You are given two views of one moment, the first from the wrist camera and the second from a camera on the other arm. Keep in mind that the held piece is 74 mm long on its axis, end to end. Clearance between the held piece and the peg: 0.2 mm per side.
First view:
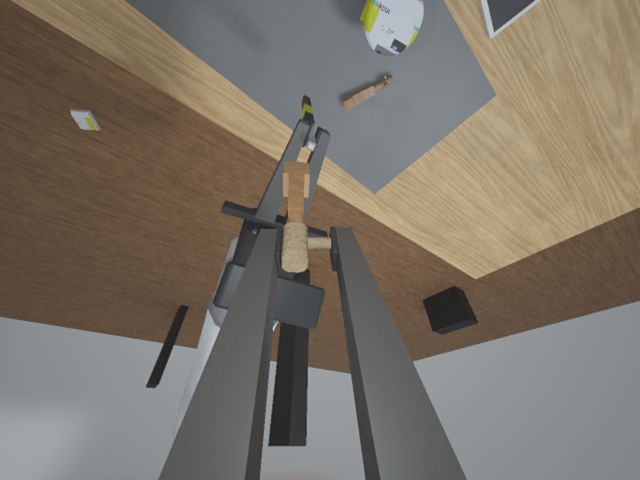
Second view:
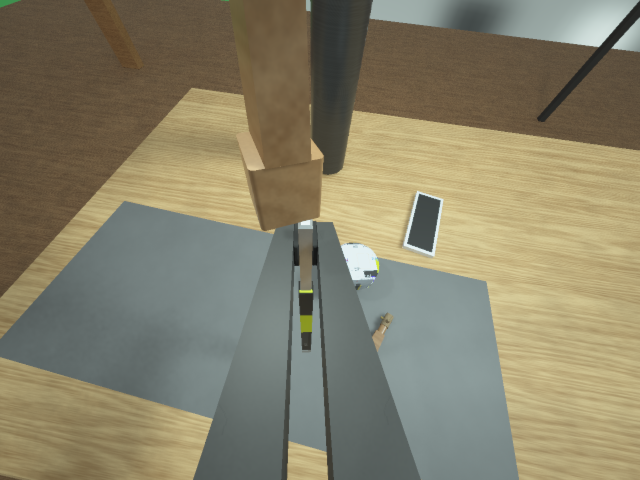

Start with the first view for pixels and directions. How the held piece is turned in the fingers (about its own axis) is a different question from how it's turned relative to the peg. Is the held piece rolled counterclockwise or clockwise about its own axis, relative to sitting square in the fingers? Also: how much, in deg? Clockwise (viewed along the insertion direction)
clockwise, 4°

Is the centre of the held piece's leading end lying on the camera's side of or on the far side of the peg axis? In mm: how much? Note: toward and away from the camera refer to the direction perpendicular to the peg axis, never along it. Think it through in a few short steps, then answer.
The first view: leading end at [296, 173], peg at [311, 146]
The second view: leading end at [284, 205], peg at [305, 221]
Let g be the gap along the axis, d the offset away from the first view's camera, and s the offset to the right in the first view
s ≈ -9.7 mm
In the first view it looks 13.7 mm out along the axis: 0.33 g + 0.94 d + 0.09 s = 13.7
In the second view it looks 4.0 mm out along the axis: 0.7 g - 0.65 d + 0.29 s = 4.0
Solving: g = 18.2 mm, d = 9.1 mm
=> far side, 9.1 mm

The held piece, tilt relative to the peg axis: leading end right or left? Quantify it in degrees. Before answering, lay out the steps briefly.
Leading end at [296, 173]
50 mm back along its center line: [295, 223]
If it were straight, that would be at [295, 223]
The difference has a component of 0.0 px right
At about 2.29 px/mm, that's 0.0 / 2.29 = 0.0 mm
Its back end leans asin(0.0 / 50) = 0° that way
=> 0°

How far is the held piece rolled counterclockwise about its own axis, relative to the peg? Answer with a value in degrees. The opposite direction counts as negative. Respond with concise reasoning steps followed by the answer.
Across its leading end, its midline runs from [284, 172] to [308, 173]
Matched to the peg, that would run from [285, 168] to [307, 177]
So it's rolled about 19° counterclockwise
=> +19

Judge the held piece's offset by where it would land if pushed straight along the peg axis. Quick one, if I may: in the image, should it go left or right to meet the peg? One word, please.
right
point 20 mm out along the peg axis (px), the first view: [312, 159]
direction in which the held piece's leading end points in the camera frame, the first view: [-0.07, -0.66, 0.75]
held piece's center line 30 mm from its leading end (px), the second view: [269, 54]
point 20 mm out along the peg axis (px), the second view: [304, 171]
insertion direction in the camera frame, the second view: [-0.04, 0.64, 0.77]
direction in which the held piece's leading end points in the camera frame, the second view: [-0.04, 0.64, 0.77]
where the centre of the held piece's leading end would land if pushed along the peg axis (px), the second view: [288, 249]
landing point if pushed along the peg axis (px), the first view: [296, 160]

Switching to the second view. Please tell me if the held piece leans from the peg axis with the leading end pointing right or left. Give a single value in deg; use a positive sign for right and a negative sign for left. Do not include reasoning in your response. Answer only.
0
